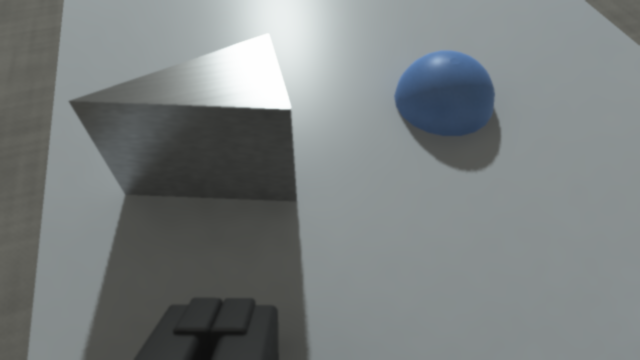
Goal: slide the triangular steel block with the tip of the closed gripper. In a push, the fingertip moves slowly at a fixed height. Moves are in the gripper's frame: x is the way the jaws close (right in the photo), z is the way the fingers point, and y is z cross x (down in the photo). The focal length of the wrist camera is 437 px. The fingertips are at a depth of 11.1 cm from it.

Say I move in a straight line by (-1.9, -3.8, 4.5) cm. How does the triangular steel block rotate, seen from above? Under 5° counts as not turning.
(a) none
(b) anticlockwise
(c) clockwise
c

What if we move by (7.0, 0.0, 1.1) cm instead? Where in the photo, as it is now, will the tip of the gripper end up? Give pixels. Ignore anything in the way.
(487, 312)

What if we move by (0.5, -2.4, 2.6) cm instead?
(256, 211)
